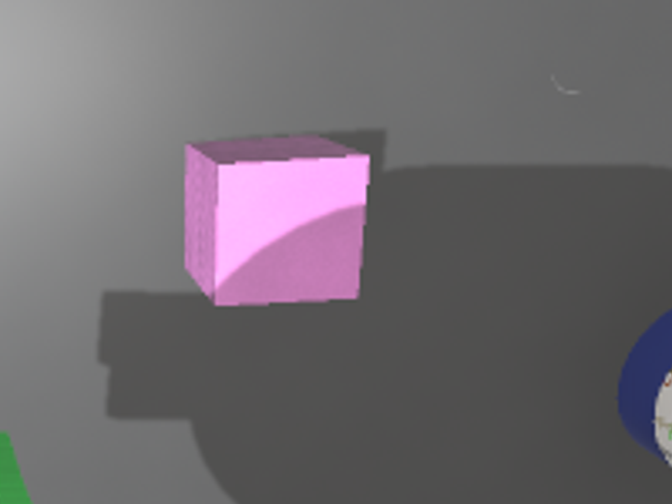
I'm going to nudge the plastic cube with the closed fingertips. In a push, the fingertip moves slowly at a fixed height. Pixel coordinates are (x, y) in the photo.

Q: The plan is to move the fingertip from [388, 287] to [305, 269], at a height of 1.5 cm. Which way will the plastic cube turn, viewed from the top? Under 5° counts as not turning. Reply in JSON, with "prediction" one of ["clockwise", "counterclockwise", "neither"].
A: {"prediction": "clockwise"}

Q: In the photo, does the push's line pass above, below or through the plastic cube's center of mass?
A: Below it

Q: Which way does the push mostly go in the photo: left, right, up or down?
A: left
